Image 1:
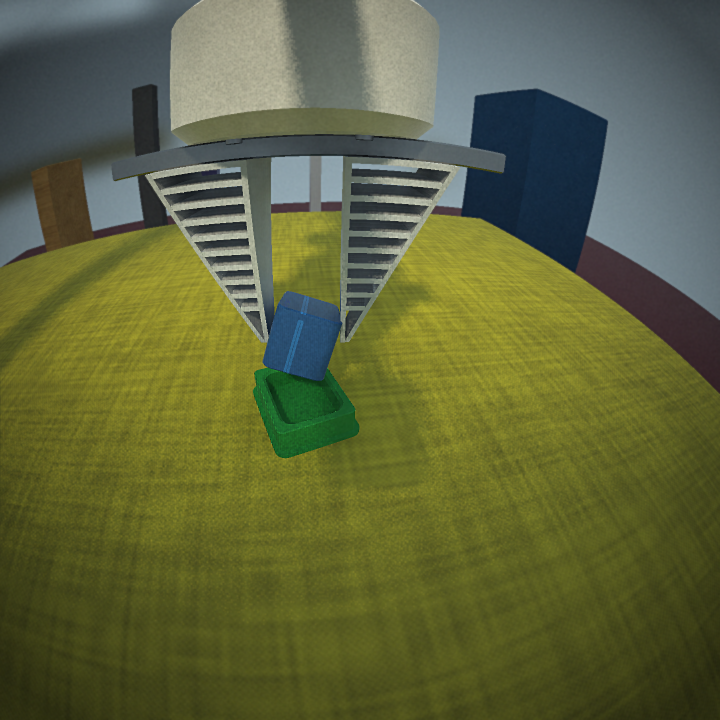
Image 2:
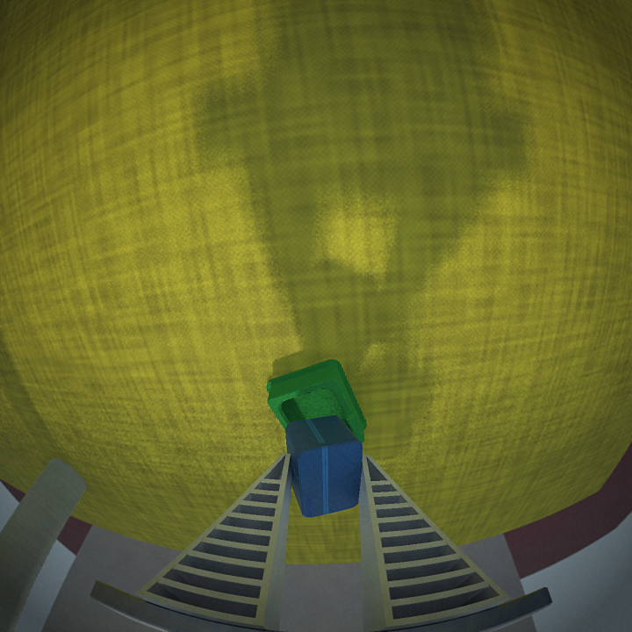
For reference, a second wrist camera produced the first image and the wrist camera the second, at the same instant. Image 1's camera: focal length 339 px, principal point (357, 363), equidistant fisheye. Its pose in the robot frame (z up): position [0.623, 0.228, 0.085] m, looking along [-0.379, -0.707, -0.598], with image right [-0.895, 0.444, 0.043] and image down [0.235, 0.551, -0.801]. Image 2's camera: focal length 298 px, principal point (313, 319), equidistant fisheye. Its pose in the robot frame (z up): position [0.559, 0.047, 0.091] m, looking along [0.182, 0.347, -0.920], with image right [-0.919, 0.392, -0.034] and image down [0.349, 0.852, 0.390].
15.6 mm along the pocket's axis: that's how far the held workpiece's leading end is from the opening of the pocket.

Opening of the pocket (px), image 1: (300, 389)
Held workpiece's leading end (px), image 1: (295, 359)
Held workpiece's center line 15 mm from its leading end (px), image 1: (306, 321)
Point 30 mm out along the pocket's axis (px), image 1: (296, 324)
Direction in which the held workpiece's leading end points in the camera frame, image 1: [-0.33, 0.89, 0.31]
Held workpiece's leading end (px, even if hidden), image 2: (314, 451)
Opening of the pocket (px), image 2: (318, 423)
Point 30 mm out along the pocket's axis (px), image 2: (316, 479)
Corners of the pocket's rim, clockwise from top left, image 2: (277, 404), (330, 387), (355, 439), (308, 452)
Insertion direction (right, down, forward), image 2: [0.03, -0.39, 0.92]
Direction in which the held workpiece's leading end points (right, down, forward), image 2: [-0.27, -0.12, 0.96]
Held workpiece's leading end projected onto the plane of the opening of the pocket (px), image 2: (315, 425)
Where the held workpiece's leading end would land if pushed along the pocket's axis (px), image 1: (297, 390)
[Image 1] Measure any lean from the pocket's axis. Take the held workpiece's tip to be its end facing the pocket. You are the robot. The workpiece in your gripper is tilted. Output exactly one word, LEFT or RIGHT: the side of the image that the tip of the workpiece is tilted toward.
LEFT
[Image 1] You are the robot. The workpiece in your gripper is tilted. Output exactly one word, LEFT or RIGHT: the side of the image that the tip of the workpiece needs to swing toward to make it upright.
RIGHT
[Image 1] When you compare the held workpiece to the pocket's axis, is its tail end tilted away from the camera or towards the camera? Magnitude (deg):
Away, 14°
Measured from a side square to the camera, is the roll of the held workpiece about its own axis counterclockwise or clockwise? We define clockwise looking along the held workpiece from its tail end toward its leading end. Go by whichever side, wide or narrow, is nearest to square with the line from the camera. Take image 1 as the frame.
Counterclockwise
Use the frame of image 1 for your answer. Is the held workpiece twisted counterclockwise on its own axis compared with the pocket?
No
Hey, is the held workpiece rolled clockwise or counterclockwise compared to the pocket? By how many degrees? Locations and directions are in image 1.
Clockwise, 23°
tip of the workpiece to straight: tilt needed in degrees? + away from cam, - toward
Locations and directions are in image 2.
-17°
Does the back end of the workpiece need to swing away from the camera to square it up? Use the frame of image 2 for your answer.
Yes
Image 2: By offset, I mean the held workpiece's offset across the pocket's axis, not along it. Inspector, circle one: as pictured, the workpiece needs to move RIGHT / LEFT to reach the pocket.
Right
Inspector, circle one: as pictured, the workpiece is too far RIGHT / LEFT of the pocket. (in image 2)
Left
